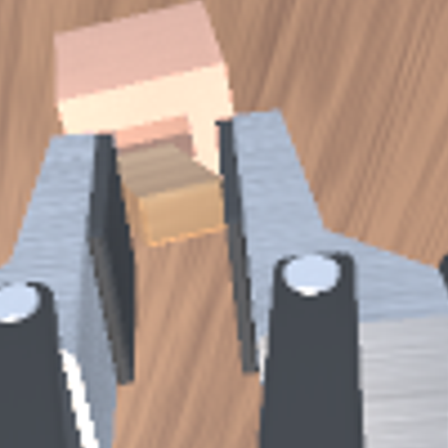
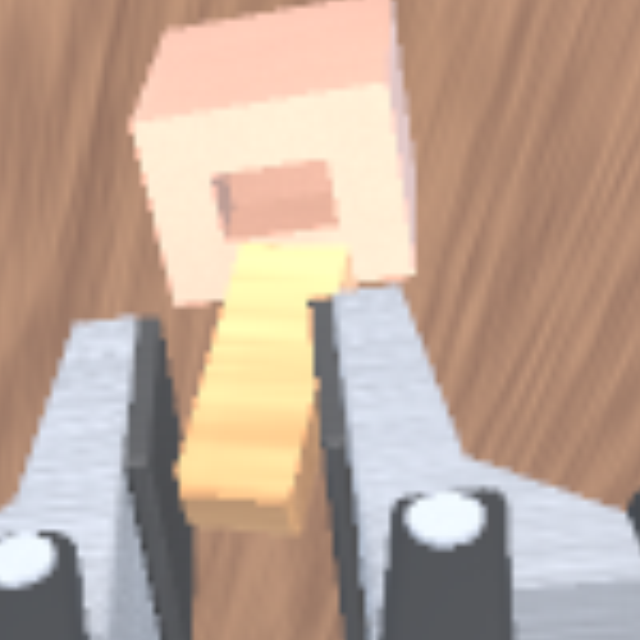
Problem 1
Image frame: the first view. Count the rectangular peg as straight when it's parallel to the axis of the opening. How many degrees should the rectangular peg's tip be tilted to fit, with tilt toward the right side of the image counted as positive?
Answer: 10°
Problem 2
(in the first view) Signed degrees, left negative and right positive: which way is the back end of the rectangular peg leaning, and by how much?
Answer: +10°
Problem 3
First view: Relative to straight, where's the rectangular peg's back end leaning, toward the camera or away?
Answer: It's leaning toward the camera.
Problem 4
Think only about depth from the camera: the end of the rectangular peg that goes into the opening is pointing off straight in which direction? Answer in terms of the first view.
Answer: Away from the camera
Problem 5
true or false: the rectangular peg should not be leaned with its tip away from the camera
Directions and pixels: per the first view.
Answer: true
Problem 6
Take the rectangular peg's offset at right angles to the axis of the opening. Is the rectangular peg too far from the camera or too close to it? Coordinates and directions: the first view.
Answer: Too close to the camera, by 2 mm.
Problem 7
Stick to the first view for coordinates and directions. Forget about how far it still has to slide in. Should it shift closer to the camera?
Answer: No
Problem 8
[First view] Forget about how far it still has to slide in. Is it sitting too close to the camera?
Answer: Yes
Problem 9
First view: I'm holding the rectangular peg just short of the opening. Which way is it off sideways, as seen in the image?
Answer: Left.
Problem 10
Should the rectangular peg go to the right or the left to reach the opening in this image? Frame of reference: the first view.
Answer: The right
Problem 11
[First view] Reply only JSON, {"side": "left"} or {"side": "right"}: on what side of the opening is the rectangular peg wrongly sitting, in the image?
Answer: {"side": "left"}
